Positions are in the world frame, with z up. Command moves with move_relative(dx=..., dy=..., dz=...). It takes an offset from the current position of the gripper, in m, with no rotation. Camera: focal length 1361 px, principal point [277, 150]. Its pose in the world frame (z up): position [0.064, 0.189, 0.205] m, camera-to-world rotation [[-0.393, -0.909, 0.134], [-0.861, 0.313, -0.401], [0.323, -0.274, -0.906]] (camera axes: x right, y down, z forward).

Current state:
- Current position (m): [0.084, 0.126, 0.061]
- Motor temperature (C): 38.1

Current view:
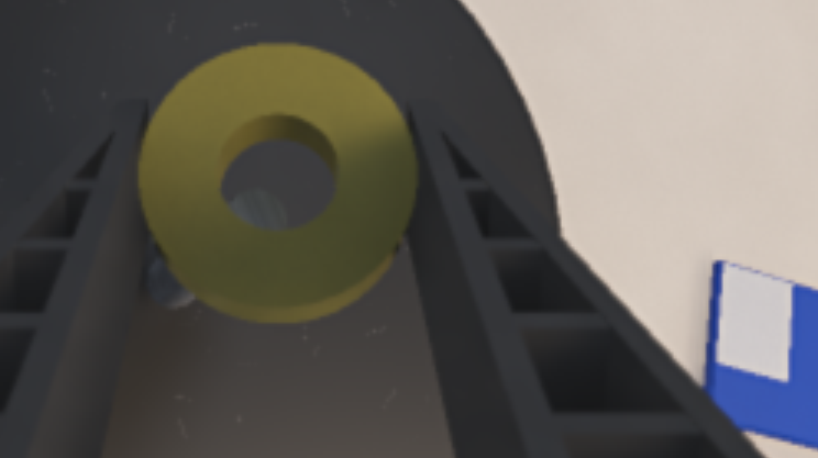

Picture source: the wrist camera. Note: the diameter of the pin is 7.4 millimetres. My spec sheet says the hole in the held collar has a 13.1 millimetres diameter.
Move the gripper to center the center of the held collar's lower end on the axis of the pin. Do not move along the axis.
move_relative(dx=-0.001, dy=0.001, dz=0.000)
